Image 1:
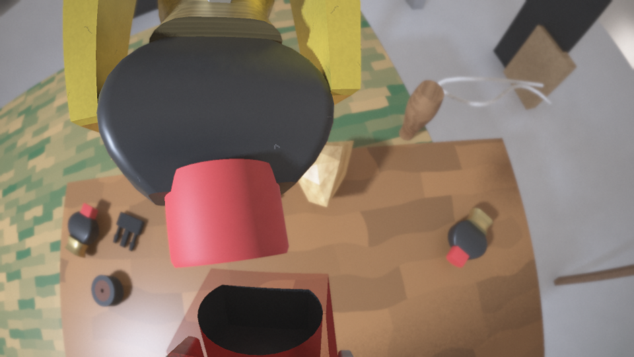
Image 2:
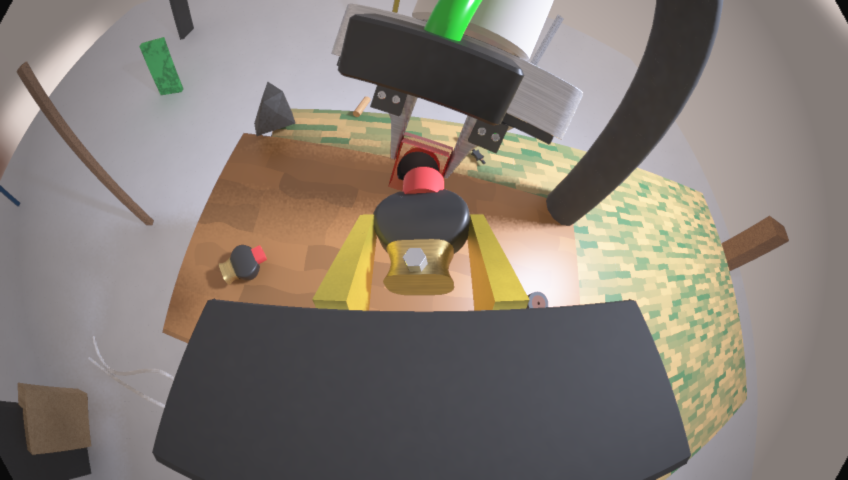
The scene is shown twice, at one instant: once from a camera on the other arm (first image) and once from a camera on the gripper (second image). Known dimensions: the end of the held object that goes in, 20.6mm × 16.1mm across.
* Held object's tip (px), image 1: [231, 260]
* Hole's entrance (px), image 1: [259, 309]
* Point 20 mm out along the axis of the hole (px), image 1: [253, 209]
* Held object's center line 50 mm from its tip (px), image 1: [214, 29]
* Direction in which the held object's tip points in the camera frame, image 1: [0.17, 0.96, -0.22]
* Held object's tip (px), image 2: [423, 180]
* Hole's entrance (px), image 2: [417, 172]
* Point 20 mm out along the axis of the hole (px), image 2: [413, 184]
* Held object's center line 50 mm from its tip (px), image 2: [419, 268]
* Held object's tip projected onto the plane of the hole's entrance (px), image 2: [425, 174]
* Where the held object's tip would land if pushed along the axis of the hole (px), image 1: [236, 308]
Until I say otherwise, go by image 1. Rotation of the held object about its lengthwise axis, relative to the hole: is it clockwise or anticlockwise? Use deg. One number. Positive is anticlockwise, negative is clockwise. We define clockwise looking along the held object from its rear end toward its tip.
+23
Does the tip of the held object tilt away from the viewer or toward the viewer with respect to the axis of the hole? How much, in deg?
Toward, 28 deg
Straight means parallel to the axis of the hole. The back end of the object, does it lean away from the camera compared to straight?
Yes
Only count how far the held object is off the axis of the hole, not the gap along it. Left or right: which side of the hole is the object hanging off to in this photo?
left
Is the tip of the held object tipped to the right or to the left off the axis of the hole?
Right
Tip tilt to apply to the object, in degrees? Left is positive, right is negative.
+4°
